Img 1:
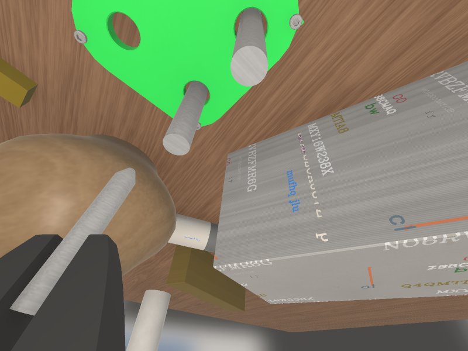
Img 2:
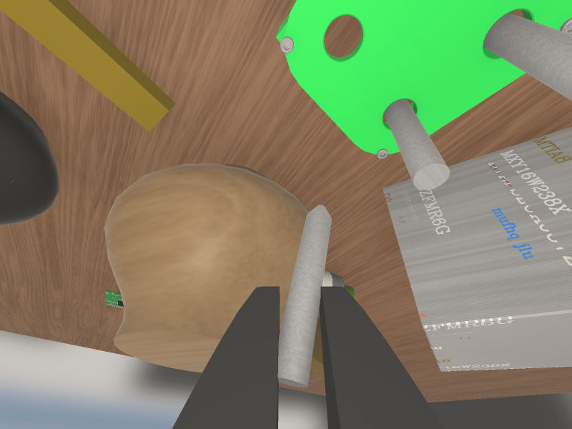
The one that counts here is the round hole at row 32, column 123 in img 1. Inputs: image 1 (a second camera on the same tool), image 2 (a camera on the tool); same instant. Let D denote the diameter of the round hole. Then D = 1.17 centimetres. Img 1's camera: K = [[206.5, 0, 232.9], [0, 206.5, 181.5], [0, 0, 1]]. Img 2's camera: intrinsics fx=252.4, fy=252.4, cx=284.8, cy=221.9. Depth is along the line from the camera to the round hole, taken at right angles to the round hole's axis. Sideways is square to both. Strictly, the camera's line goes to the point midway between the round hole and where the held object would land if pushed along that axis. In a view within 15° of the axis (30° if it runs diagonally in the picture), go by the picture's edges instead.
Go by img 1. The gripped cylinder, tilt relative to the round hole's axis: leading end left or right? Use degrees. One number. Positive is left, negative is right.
-4

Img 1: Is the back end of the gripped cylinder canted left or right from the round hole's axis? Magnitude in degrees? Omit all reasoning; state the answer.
4° left

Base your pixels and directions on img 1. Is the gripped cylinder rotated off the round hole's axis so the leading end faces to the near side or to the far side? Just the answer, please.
near side

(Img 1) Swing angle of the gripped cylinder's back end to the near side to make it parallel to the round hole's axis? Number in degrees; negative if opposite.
+8

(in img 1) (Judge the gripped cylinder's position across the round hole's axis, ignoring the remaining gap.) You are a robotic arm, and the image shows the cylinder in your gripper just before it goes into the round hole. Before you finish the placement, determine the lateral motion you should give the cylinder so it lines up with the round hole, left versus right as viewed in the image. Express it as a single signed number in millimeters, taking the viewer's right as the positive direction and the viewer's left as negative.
-31.9 mm

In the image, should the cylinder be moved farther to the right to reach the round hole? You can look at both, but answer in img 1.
No

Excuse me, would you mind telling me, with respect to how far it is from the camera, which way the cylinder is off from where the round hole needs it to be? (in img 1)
Too far from the camera

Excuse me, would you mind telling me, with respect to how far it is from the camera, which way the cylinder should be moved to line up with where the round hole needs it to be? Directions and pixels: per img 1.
Nearer the camera

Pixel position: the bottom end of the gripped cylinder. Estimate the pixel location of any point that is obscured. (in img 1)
[131, 170]

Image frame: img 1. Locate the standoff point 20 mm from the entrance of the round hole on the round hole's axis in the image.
[96, 49]

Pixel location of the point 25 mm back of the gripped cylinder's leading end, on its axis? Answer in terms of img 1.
[96, 218]

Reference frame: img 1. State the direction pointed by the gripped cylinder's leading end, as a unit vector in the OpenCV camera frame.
[0.22, -0.76, 0.62]

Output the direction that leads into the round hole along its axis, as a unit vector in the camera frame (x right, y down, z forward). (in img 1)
[0.07, -0.74, 0.67]

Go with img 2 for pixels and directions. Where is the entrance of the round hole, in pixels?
[343, 39]

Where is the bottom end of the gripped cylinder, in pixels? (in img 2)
[320, 207]

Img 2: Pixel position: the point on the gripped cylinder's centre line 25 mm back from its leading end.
[309, 267]

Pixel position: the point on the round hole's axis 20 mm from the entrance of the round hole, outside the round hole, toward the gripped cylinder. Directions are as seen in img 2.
[350, 60]

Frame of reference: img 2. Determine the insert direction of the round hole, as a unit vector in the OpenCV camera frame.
[0.07, -0.74, 0.67]

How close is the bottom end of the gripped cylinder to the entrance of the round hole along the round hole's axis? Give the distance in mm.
27.3 mm

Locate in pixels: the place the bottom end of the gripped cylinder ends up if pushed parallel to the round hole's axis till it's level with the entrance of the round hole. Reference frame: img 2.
[319, 163]

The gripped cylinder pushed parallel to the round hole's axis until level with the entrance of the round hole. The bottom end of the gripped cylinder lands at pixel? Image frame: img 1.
[151, 134]
